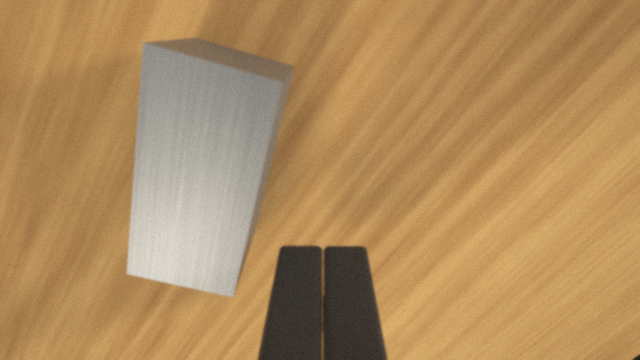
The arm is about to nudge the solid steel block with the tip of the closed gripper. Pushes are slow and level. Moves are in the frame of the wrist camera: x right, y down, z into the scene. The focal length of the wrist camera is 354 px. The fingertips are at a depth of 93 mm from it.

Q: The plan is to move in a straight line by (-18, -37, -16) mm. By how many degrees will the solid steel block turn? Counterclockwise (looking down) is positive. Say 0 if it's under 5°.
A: 17

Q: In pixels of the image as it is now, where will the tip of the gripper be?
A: (241, 124)

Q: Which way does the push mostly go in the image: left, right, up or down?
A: up

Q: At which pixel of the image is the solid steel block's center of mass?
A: (214, 165)
